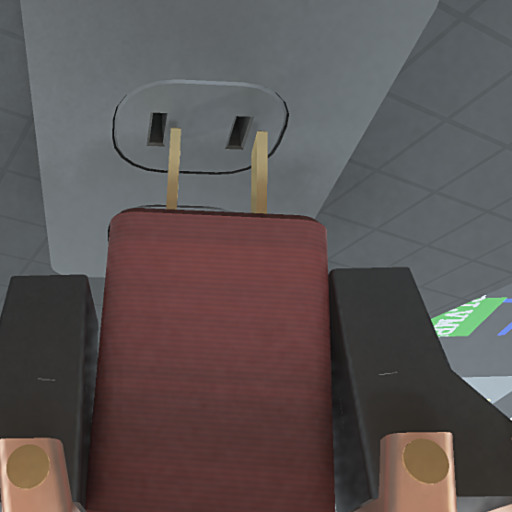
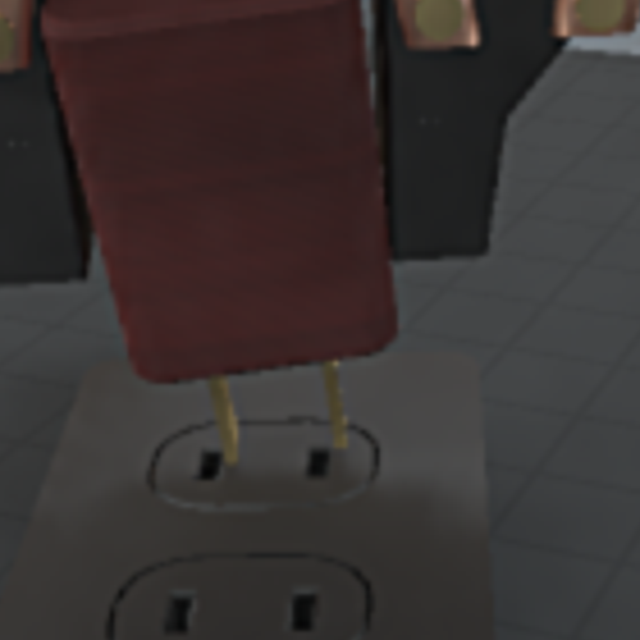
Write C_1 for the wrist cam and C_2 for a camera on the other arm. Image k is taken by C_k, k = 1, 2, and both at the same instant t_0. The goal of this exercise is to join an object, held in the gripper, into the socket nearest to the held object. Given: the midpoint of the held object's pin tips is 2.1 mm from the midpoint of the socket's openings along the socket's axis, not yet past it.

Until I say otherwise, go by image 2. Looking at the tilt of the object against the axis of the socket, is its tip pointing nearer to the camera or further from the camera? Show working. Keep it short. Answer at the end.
If it were straight, the object would be seen about 62° from end-on
It's seen about 53° from end-on
Its rear end leans 62 - 53 = 9° nearer to the camera, so its tip points further from the camera
Answer: further
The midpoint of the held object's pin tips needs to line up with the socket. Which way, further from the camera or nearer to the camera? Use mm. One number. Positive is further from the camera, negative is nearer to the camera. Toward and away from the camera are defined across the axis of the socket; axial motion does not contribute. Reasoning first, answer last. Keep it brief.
Image 2: tip at [285, 441], socket at [264, 462]
Image 1: tip at [217, 138], socket at [198, 131]
Let g be the gap along the axis, d the offset away from image 2's camera, and s the offset to the right in image 2
s ≈ 2.7 mm
In image 2 it looks 2.2 mm out along the axis: 0.88 g + 0.47 d = 2.2
In image 1 it looks 1.3 mm out along the axis: 0.76 g - 0.65 d + 0.05 s = 1.3
Solving: g = 2.1 mm, d = 0.7 mm
Answer: -0.7
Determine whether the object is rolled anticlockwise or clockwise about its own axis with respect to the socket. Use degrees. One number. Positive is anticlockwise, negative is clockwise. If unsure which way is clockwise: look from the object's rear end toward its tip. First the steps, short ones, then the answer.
Across its tip, its midline runs from [225, 450] to [345, 433]
Matched to the socket, that would run from [226, 446] to [346, 437]
So it's rolled about 6° anticlockwise
Answer: 6
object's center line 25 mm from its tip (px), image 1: [212, 295]
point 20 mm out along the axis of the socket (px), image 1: [206, 242]
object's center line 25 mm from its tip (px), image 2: [250, 252]
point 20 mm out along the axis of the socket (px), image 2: [249, 300]
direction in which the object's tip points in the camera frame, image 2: [0.09, 0.67, 0.74]
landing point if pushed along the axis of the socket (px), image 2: [287, 457]
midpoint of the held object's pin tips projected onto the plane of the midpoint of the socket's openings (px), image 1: [216, 128]
